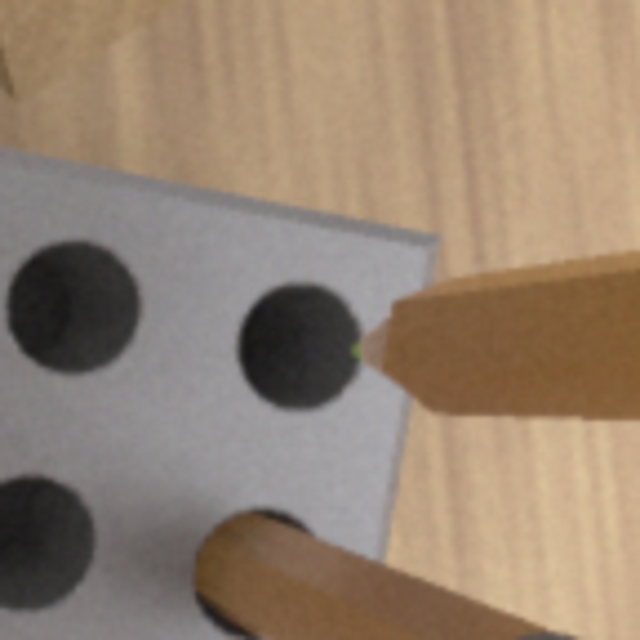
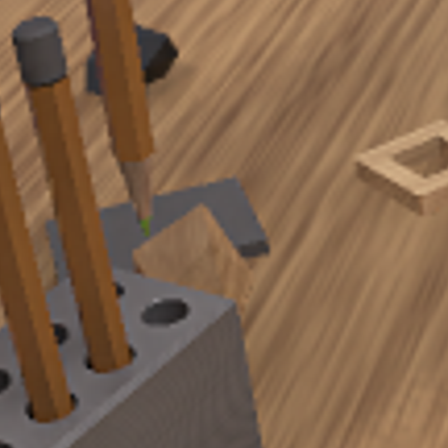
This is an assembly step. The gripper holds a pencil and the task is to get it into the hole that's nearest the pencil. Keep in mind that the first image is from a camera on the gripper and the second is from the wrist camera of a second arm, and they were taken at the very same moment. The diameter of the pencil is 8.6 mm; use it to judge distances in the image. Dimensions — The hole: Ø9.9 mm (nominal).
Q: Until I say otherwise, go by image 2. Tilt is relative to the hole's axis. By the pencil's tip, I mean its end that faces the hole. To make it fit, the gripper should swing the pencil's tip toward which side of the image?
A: Right
